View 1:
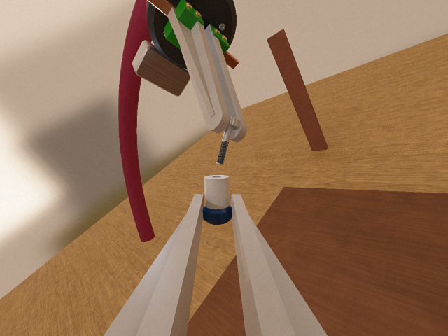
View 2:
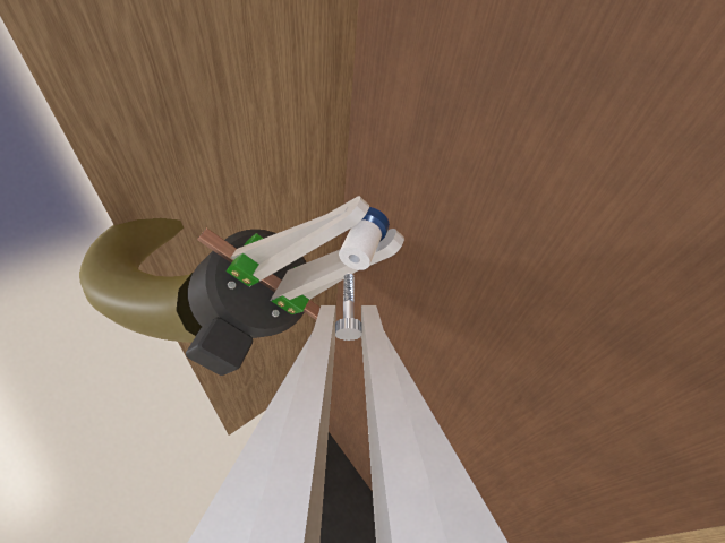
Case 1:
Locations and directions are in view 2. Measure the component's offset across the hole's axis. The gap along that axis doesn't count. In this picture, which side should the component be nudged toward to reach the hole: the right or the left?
It should be nudged toward the left.
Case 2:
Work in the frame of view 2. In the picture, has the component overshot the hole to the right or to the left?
It has overshot to the right.
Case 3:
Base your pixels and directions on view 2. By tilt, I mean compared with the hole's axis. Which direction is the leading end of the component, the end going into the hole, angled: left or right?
left
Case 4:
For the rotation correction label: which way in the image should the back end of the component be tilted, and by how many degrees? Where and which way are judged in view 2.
Left, 19°
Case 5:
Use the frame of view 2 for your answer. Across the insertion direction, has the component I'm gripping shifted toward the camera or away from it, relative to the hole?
It has shifted away from the camera.
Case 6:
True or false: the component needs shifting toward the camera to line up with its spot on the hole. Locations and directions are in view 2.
True
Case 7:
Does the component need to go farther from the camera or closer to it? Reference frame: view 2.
Closer to the camera, by 2.5 mm.
